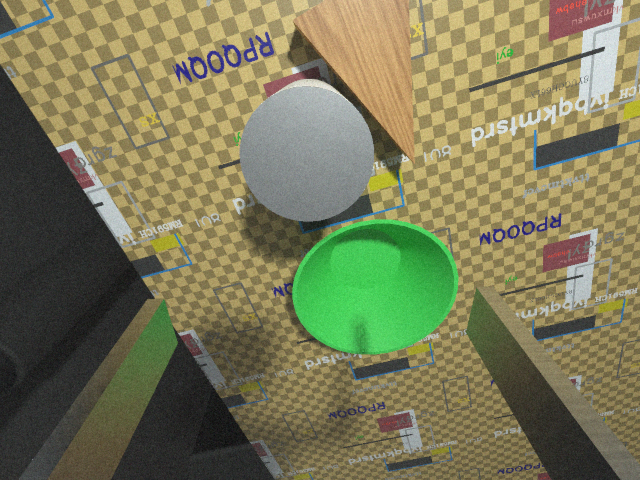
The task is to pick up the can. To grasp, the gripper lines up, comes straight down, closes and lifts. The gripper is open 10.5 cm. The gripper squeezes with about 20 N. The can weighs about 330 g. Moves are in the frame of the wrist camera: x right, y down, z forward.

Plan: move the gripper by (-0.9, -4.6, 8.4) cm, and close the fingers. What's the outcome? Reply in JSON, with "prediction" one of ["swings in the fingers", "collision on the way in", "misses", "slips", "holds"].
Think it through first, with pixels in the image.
Open fingertips: (219, 210) and (391, 204)
Their height above the table: 9.7 cm
Way in: clear.
The fingers overlap it by 2.5 cm from their tips.
They meet a corner or a slope.
That's too steep for friction to hold.
Answer: {"prediction": "slips"}

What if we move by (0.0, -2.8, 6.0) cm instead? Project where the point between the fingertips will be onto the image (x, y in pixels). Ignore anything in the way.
(320, 237)

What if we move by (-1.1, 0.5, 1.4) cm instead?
(292, 318)

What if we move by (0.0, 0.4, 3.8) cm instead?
(320, 303)

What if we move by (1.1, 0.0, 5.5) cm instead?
(341, 289)
